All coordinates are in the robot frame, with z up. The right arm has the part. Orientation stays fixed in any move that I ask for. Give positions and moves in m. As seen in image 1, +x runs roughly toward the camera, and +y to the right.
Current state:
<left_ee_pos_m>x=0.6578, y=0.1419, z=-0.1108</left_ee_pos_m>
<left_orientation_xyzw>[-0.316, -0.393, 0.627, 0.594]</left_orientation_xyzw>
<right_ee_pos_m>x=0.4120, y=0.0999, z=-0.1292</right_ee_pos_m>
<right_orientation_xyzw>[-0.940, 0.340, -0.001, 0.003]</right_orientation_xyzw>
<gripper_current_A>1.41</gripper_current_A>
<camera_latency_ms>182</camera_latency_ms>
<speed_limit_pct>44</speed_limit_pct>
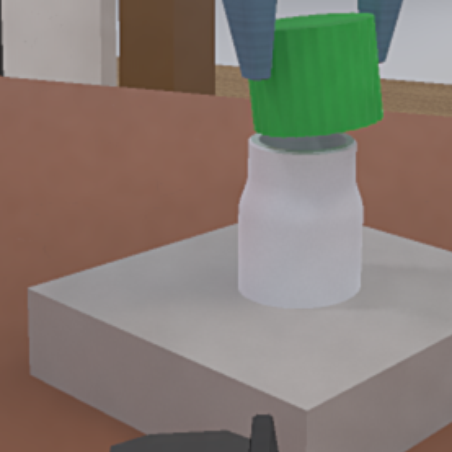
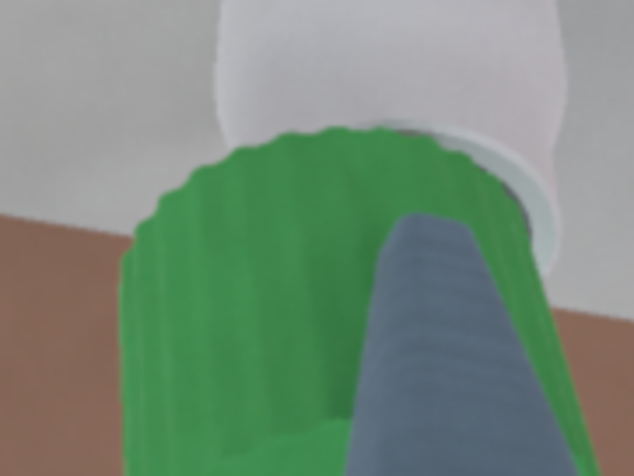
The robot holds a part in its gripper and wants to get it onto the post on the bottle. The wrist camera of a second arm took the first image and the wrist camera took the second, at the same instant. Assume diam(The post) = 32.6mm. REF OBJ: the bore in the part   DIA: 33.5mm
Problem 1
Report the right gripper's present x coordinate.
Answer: 0.4120
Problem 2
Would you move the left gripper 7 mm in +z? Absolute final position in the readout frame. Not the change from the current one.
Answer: x=0.6578, y=0.1419, z=-0.1038
